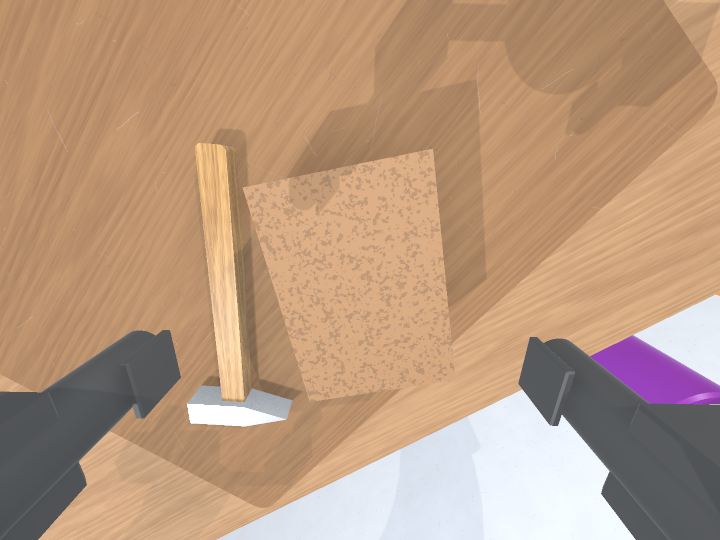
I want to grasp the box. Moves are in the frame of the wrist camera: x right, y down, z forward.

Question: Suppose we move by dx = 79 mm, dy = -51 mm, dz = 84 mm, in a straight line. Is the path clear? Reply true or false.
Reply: false

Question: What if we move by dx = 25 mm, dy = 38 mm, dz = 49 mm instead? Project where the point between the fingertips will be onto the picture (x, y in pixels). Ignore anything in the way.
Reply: (403, 403)
